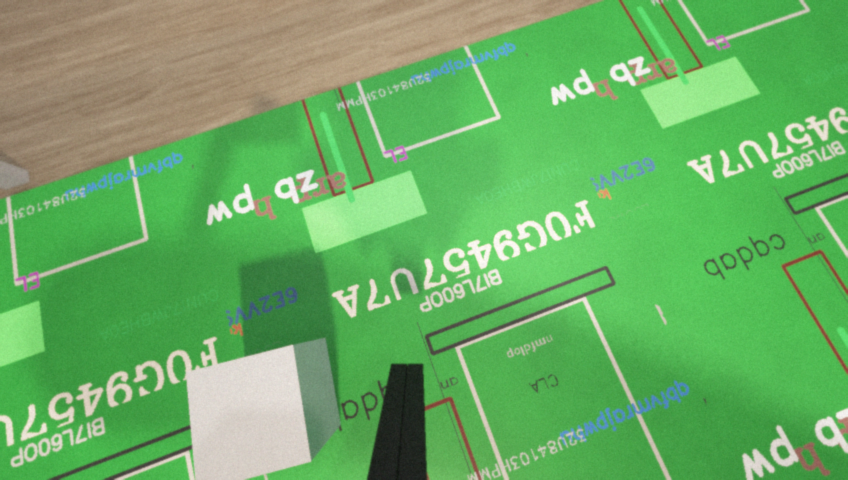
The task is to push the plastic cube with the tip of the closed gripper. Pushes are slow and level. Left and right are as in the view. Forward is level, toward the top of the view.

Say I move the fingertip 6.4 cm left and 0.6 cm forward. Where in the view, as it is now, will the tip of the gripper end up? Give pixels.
[267, 358]

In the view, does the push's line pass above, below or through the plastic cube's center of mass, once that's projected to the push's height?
Above it

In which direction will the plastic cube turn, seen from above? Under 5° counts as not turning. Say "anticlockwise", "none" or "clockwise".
anticlockwise
